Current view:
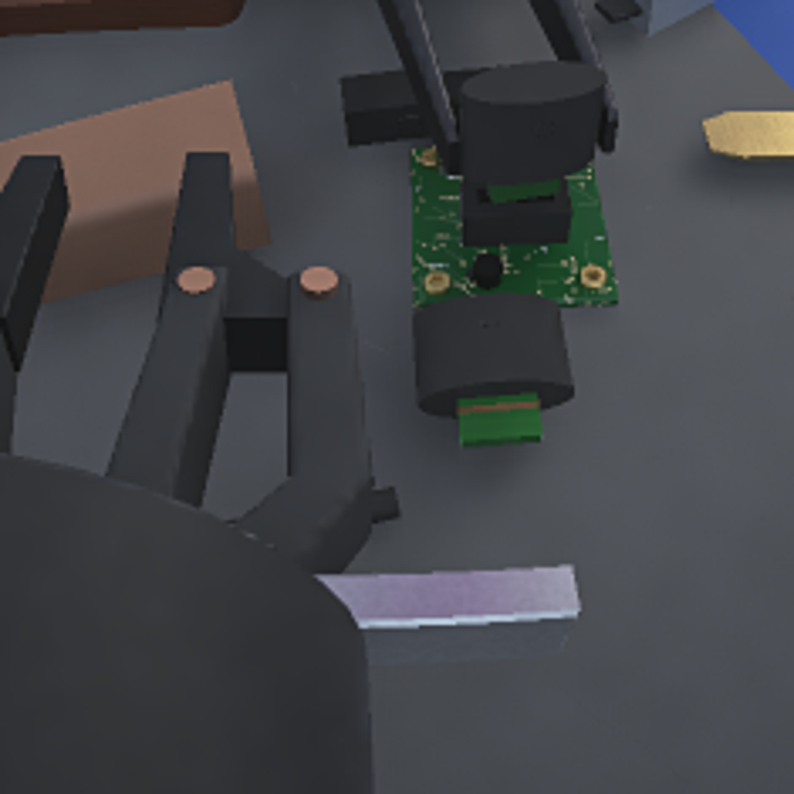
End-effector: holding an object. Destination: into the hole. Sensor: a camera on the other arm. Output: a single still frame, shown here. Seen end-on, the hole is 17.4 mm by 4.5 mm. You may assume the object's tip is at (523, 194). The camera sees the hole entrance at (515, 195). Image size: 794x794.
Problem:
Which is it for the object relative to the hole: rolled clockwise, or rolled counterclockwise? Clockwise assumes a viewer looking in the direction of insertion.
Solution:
Counterclockwise
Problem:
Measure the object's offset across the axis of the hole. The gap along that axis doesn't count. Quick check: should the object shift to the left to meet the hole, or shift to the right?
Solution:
It should shift to the left.
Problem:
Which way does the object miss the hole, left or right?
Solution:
right
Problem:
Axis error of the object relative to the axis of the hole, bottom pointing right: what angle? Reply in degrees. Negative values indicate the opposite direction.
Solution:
-2
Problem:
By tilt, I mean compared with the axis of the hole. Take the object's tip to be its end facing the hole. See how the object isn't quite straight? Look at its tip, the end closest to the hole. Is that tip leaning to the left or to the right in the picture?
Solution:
Left
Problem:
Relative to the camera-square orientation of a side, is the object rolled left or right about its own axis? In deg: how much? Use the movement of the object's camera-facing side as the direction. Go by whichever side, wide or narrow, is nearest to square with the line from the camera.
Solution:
23 degrees right
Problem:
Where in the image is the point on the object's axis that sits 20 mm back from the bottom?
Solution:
(531, 124)
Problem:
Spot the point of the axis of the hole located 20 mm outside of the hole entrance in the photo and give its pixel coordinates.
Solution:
(518, 130)
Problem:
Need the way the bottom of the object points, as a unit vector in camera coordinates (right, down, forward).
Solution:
[0.02, 0.70, 0.71]
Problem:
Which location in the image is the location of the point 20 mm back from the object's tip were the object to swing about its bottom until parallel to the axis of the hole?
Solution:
(527, 129)
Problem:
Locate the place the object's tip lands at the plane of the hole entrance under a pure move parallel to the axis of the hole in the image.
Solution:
(523, 196)
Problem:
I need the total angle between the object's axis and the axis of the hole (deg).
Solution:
6
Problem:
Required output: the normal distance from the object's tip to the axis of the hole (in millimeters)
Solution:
1.8
